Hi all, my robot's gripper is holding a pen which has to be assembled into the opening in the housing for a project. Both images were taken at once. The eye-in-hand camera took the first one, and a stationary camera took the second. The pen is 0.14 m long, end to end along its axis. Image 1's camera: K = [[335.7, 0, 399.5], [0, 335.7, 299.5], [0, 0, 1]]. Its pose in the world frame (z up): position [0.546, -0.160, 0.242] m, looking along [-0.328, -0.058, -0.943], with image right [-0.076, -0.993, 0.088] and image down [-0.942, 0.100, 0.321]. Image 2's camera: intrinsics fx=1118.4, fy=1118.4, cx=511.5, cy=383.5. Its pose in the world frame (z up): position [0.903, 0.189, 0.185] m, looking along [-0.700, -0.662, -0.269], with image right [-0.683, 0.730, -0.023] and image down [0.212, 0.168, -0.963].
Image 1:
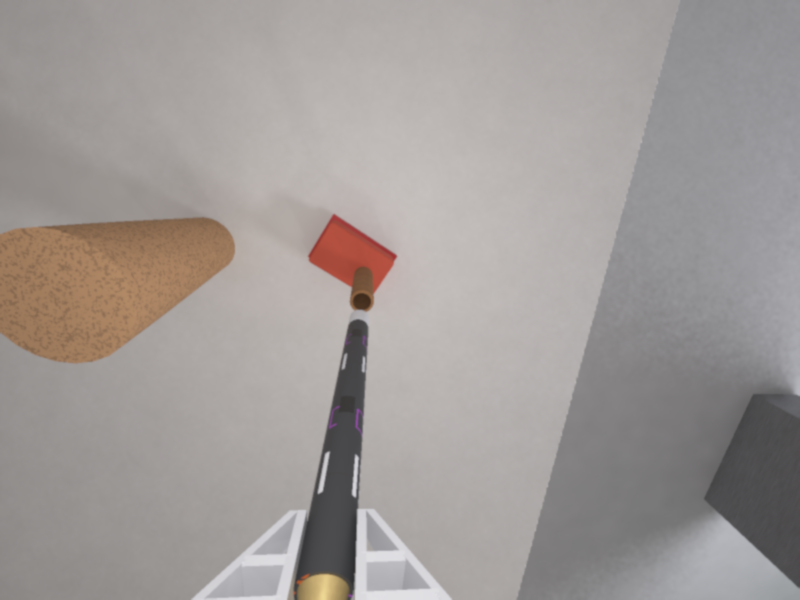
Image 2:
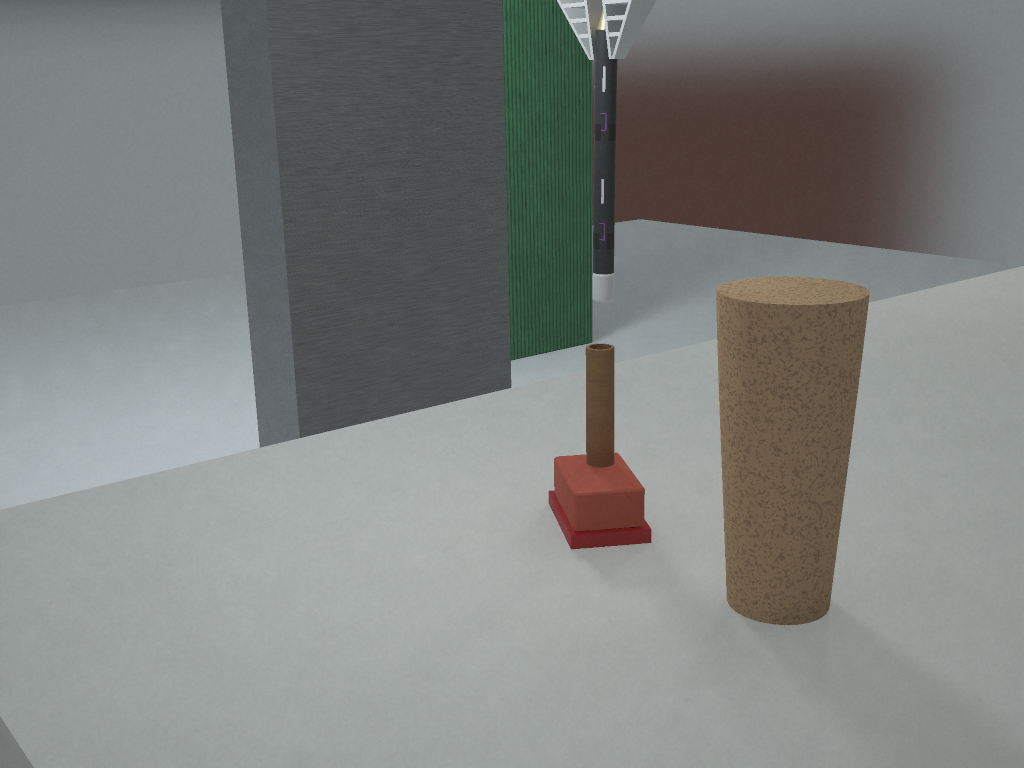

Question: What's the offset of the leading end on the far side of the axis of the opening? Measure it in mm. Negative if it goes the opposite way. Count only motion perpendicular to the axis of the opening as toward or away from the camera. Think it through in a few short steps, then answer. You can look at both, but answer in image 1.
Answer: Image 1: leading end at (359,318), opening at (361,301)
Image 2: leading end at (602,300), opening at (600,346)
Let g be the gap along the axis, d the offset away from image 1's camera, and s the offset to the right in image 1
s ≈ -0.7 mm
In image 1 it looks 8.8 mm out along the axis: 0.33 g + 0.95 d + 0.01 s = 8.8
In image 2 it looks 22.7 mm out along the axis: 0.97 g + 0.16 d + 0.18 s = 22.7
Solving: g = 23.3 mm, d = 1.2 mm
Answer: 1.2

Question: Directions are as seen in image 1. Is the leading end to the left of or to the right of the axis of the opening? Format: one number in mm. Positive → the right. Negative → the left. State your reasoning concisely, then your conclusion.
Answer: Leading end at (359,318), opening at (361,301)
Gap along the axis ≈ 23.2 mm
Pushed straight in, it lands at (360,303)
Its miss has a component of 1.2 px to the left
Scale that way ≈ 1.7 px/mm
Offset = 1.2 / 1.7 = 0.7 mm
Answer: -0.7

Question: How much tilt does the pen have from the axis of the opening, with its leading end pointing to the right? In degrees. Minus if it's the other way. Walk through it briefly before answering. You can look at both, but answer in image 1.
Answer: Leading end at (359,318)
50 mm back along its center line: (353,366)
If it were straight, that would be at (356,366)
The difference has a component of 2.9 px to the left
At about 2.6 px/mm, that's 2.9 / 2.6 = 1.1 mm
Its back end leans asin(1.1 / 50) = 1° that way, so its leading end points to the right
Answer: 1
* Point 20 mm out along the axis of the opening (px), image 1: (361,313)
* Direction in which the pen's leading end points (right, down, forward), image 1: [-0.07, -0.32, 0.95]
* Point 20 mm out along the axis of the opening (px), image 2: (600,307)
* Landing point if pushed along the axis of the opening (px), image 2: (603,346)
